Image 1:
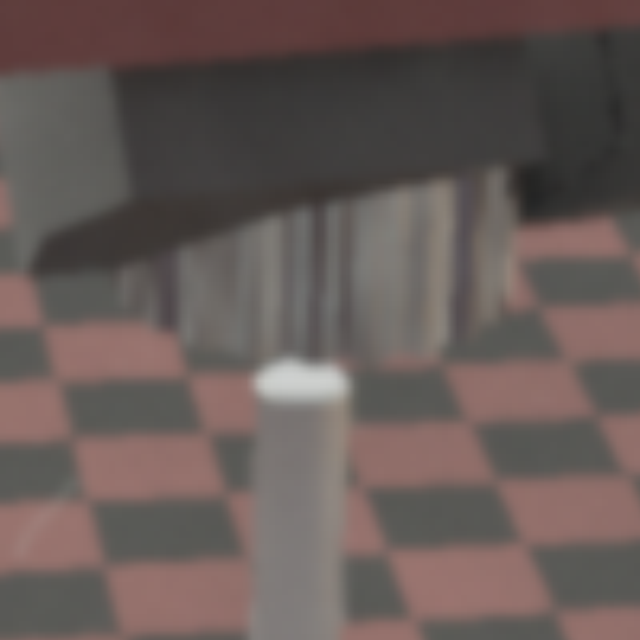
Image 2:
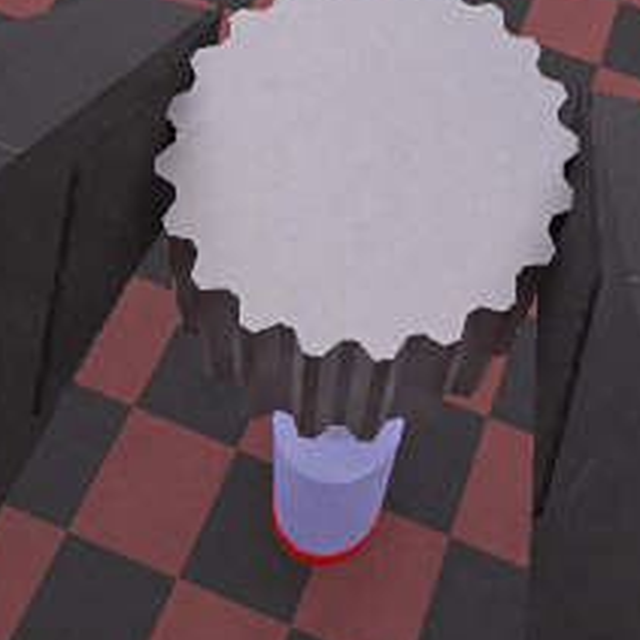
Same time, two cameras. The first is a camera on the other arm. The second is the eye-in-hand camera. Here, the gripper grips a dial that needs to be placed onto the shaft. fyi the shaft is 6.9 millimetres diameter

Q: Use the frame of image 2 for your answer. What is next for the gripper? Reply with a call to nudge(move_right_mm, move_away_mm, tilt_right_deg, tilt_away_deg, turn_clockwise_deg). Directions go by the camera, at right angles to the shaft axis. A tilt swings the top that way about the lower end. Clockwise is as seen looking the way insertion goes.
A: nudge(0.2, 1.6, 0, 0, 0)
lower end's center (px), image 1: (312, 283)
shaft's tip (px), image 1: (302, 377)
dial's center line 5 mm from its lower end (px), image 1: (314, 219)
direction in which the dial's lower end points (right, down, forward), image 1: [-0.07, 0.86, 0.51]
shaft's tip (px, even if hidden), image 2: (360, 265)
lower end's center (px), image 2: (360, 244)
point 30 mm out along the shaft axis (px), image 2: (383, 94)
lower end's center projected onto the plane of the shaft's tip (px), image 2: (355, 283)
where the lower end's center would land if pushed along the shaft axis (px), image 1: (309, 386)
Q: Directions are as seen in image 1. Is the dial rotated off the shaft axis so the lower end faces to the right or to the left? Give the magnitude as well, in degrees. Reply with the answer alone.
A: 0.0 degrees
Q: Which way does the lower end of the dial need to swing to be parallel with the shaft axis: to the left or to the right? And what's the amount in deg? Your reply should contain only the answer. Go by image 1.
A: 0.0 degrees
